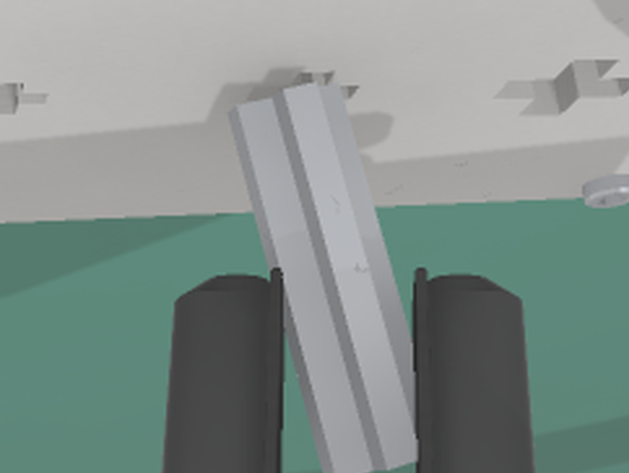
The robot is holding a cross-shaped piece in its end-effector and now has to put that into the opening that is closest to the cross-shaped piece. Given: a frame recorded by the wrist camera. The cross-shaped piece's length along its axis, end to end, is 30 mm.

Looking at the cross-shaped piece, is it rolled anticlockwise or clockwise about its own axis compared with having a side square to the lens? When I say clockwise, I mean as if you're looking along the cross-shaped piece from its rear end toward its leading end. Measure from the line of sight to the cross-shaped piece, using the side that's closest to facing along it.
clockwise
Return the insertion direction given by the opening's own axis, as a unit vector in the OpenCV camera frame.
[-0.13, -0.88, 0.45]
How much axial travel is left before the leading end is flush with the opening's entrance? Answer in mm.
1 mm
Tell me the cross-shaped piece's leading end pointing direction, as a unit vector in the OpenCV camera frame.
[-0.27, -0.93, 0.23]
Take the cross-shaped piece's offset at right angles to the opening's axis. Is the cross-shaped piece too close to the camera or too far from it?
Too close
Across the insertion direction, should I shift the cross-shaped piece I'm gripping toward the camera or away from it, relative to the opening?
I should shift it away from the camera.
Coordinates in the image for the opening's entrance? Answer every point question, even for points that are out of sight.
(302, 93)
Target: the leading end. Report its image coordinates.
(283, 97)
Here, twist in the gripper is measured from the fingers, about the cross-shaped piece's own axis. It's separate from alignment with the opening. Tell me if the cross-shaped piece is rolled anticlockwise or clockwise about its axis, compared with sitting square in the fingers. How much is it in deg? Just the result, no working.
20 degrees clockwise
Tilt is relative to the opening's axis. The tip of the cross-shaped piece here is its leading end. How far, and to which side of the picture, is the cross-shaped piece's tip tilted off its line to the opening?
8° to the left
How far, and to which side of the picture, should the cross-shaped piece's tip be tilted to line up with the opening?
8° to the right
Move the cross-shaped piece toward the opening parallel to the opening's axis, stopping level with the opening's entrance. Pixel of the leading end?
(281, 82)
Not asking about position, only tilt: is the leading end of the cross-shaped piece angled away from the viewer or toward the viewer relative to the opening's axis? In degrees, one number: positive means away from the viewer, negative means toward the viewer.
-13
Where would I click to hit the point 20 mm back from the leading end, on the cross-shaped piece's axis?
(349, 337)
